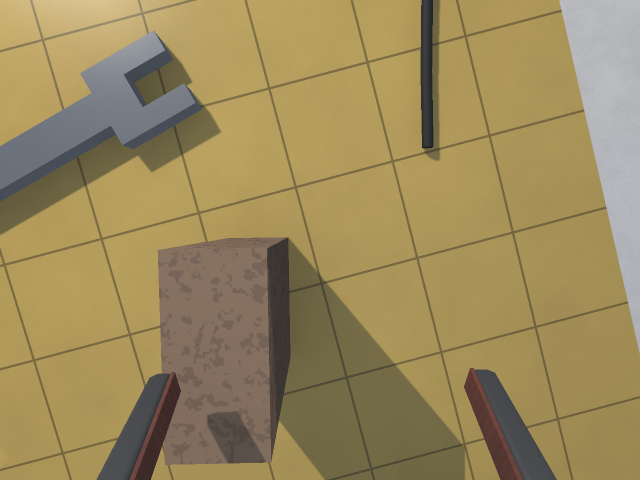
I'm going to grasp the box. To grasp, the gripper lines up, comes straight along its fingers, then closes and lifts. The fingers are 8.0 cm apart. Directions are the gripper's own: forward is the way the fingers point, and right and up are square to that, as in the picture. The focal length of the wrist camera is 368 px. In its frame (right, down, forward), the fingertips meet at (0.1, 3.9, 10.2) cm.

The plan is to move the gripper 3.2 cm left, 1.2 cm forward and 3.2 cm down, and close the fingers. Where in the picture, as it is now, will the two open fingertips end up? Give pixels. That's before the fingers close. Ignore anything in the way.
(115, 411) and (343, 407)

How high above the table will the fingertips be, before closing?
7.4 cm

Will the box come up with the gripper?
Yes

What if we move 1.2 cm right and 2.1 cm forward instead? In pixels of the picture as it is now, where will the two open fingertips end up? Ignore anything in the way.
(236, 324) and (481, 321)
